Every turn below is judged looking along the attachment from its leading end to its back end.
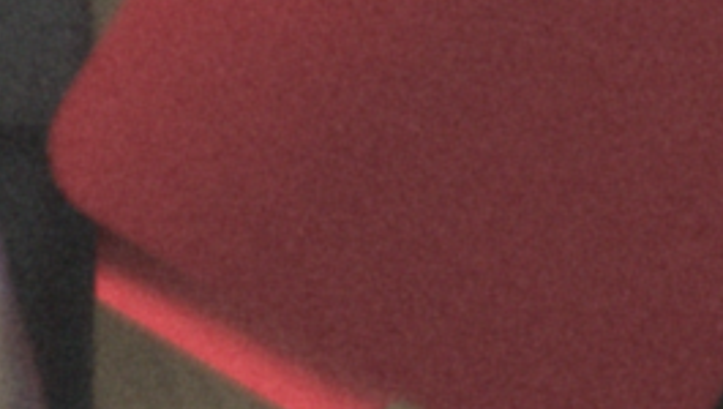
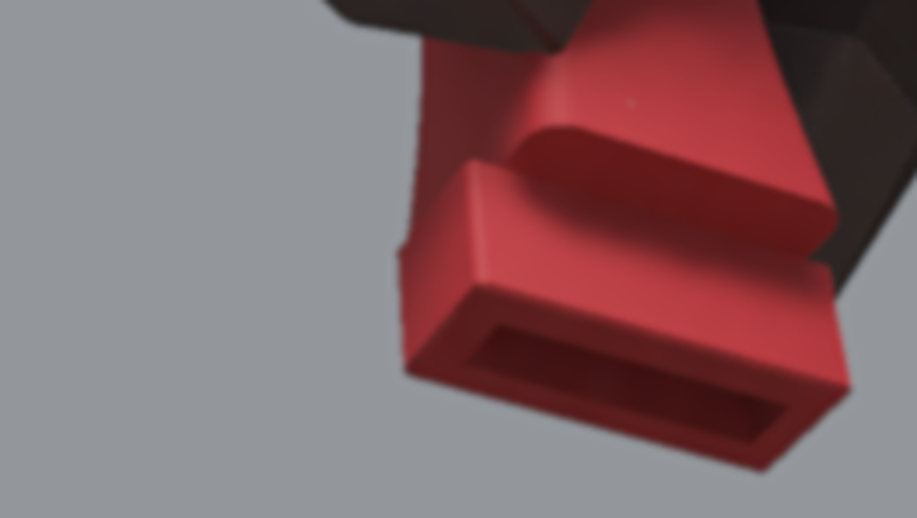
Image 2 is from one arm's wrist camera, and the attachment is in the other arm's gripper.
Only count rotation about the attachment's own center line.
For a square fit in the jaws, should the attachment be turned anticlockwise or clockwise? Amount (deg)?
clockwise, 31 degrees

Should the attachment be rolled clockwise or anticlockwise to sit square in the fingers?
clockwise
